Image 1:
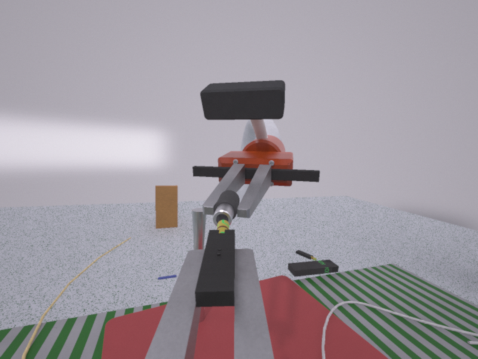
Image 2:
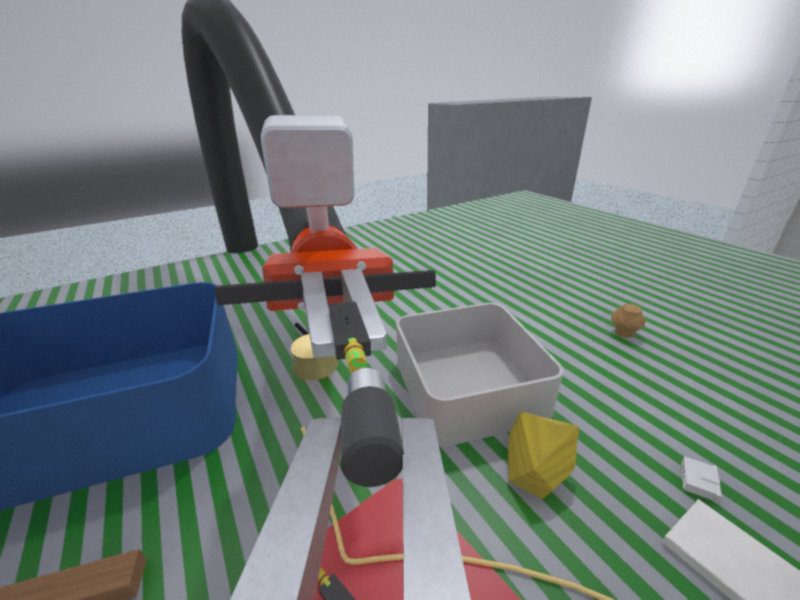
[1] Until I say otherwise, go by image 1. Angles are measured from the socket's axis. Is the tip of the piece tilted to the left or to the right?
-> The tip is tilted to the left.

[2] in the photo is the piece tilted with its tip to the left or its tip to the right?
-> left

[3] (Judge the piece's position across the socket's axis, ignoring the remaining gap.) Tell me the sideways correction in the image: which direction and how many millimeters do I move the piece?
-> Left, 1 mm

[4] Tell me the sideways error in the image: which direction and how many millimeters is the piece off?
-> Right, 1 mm

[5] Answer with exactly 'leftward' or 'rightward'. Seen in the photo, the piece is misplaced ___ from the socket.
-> rightward

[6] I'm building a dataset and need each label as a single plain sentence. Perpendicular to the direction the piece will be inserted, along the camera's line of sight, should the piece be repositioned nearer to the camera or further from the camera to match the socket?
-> It should be repositioned further from the camera.

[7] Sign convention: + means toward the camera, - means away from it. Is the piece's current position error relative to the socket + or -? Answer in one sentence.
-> The error is +.

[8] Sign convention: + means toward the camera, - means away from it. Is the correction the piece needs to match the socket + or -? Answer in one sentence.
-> The correction is -.
